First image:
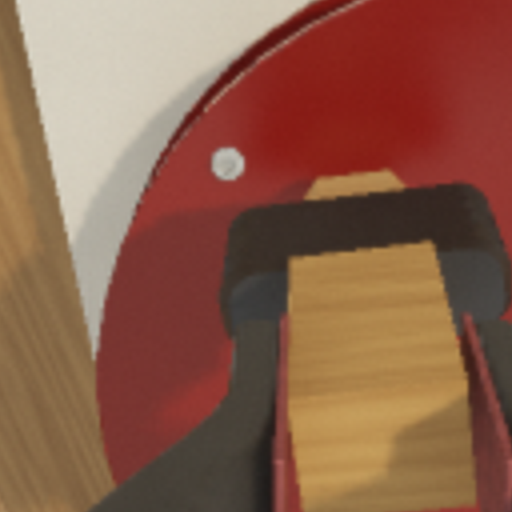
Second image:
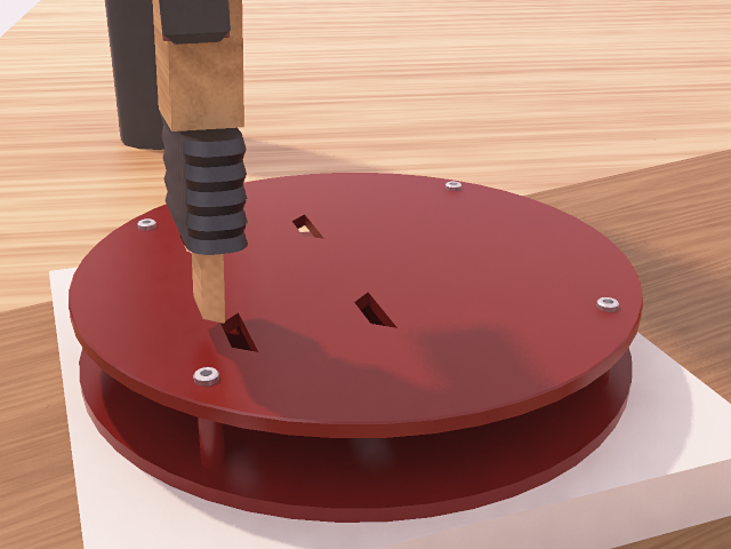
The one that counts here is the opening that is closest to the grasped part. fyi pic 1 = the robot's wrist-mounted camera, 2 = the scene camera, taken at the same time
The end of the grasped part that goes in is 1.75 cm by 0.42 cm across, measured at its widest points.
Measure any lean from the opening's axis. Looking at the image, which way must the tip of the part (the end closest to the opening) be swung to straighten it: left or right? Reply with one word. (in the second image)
right

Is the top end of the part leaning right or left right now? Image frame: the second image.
Right

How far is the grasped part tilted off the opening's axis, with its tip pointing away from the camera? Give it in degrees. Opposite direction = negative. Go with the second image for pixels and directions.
0

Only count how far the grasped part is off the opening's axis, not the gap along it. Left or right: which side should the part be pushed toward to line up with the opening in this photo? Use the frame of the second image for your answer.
right

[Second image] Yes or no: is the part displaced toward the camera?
No

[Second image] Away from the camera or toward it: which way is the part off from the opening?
away
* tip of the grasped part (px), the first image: (354,187)
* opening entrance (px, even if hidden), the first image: (343,211)
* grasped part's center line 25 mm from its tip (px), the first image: (361,249)
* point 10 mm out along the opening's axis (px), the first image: (345,232)
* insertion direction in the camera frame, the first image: [0.00, -0.41, 0.91]
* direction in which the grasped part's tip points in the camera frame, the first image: [0.00, -0.44, 0.90]
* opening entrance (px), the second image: (237,333)
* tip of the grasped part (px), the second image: (207,307)
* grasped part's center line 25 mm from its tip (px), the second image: (203,199)
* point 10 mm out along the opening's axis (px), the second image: (234,293)
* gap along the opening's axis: 0.0065 m
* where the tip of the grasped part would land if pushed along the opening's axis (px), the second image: (209,333)
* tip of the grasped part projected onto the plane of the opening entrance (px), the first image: (352,174)

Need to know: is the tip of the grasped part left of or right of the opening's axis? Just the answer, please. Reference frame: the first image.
right

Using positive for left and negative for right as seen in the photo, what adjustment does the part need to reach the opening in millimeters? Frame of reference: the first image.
+2.0 mm
